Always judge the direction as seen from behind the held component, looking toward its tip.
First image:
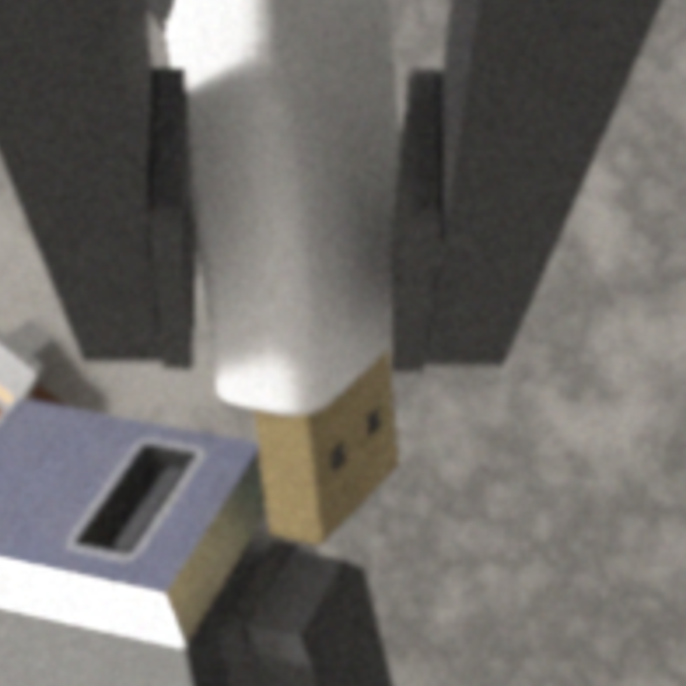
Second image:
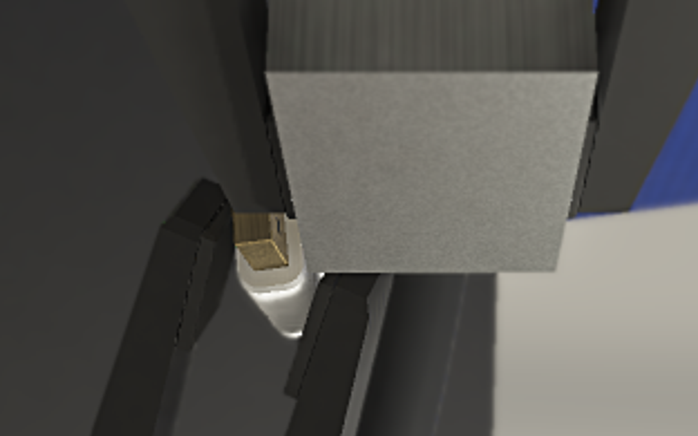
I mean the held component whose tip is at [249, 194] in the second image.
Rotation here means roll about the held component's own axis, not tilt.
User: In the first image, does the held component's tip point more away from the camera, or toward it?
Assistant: away
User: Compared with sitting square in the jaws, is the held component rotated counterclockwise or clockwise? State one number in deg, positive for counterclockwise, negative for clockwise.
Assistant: -30.5
